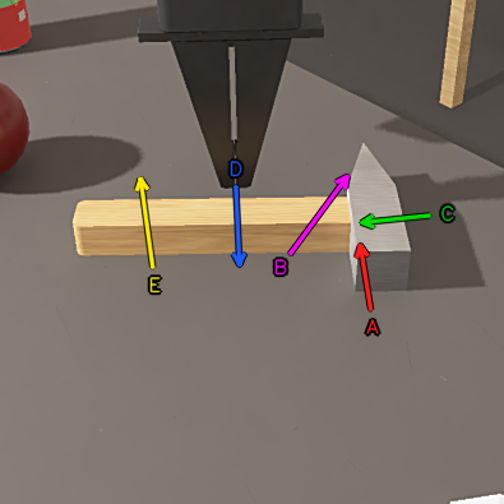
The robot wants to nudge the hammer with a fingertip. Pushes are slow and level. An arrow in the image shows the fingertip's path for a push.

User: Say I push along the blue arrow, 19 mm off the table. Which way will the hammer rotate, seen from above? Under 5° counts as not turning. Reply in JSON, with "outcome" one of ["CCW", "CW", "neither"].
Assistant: {"outcome": "CCW"}

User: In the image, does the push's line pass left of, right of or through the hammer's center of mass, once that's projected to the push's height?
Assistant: Left of it

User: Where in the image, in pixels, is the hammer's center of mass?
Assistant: [359, 223]

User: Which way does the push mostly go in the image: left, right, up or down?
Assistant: down

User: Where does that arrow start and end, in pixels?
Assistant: From [235, 186] to [239, 264]
